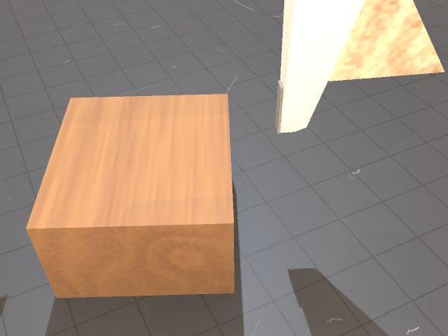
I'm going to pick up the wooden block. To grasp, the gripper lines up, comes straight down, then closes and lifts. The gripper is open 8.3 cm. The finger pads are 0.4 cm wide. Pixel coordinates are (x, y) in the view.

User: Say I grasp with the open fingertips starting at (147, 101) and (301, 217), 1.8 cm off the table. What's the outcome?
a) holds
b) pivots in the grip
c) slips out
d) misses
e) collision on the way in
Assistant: c
